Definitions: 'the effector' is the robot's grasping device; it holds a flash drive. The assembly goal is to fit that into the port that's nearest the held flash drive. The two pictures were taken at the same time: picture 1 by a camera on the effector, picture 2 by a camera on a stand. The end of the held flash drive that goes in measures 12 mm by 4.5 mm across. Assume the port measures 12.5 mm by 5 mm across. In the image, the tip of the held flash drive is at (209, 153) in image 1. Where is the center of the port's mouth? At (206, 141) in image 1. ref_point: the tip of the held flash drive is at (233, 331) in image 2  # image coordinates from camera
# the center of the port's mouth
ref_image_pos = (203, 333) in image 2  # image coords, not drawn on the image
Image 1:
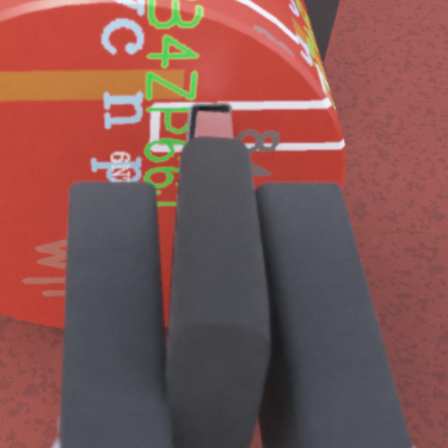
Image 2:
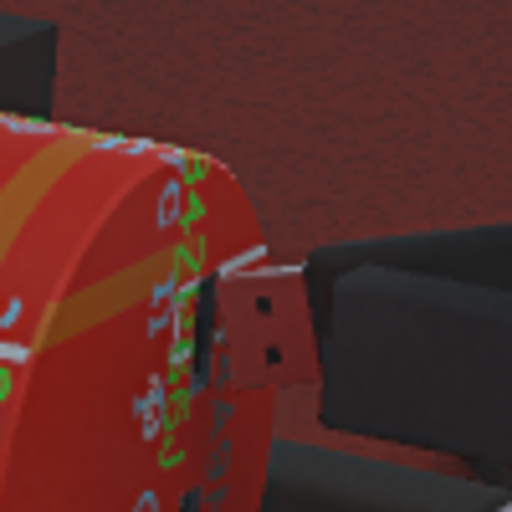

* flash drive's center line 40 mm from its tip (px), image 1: (212, 344)
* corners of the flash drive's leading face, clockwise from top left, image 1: (197, 110), (231, 112), (221, 193), (189, 191)
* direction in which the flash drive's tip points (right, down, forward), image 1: [0.08, -0.59, 0.81]
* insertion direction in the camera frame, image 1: [-0.02, -0.81, 0.59]
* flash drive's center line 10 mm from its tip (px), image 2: (314, 323)
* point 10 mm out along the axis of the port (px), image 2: (289, 351)
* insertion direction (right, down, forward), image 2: [-0.89, -0.15, 0.43]
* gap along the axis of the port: 3.5 mm
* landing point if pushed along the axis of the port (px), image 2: (204, 325)
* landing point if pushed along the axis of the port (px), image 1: (207, 136)
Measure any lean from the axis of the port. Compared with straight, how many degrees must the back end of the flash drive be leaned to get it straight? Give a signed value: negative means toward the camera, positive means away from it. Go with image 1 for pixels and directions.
+19°
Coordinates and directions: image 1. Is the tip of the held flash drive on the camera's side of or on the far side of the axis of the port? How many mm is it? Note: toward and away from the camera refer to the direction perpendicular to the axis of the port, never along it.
camera's side, 0.9 mm
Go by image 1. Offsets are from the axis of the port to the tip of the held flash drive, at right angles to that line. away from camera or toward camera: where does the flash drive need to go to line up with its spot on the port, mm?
away from camera, 0.9 mm
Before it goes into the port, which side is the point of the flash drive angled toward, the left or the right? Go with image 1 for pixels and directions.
It's angled toward the right.
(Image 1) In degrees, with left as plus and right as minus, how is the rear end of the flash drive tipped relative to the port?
+3°
